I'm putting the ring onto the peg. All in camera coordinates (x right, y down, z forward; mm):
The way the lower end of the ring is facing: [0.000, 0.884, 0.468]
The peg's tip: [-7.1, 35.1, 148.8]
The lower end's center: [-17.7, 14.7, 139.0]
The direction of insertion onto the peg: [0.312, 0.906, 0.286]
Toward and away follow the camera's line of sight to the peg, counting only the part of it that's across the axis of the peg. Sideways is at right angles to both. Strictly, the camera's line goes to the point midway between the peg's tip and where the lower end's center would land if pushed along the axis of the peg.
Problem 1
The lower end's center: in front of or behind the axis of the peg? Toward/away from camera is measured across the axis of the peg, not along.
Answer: in front
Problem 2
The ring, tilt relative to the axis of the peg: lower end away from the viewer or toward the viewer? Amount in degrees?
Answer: 15.0° away
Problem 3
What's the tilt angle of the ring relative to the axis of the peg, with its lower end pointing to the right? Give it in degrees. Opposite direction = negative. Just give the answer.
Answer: -14.7
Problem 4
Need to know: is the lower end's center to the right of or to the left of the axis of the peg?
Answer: left
